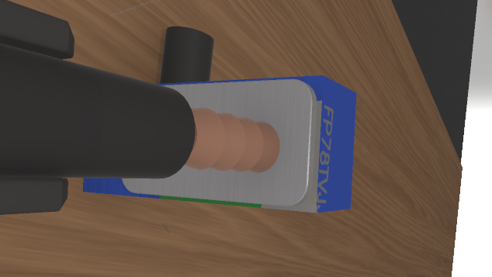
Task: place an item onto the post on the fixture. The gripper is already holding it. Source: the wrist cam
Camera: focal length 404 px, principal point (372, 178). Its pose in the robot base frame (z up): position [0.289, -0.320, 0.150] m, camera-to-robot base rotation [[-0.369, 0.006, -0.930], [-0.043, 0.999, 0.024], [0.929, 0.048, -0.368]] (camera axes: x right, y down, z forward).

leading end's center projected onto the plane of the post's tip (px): (176, 135)
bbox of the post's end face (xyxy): [157, 109, 196, 161]
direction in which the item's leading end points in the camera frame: [0.37, 0.01, 0.93]
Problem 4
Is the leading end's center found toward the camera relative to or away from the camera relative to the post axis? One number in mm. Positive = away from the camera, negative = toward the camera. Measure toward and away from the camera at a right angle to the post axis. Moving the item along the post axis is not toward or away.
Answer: +0.1
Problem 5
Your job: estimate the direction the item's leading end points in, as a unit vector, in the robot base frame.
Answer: [-1.00, 0.02, 0.00]
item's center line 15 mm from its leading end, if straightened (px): (87, 122)
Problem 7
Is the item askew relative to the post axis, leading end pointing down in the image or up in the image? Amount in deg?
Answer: 0°
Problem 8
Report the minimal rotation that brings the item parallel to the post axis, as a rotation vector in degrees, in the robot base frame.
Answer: [0, 0, 0]
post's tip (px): (176, 135)
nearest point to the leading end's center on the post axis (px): (161, 133)
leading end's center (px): (161, 133)
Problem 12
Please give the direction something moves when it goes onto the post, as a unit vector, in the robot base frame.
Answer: [-1.00, 0.03, 0.00]
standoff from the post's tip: 4.0 mm
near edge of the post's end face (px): (196, 138)
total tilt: 0°
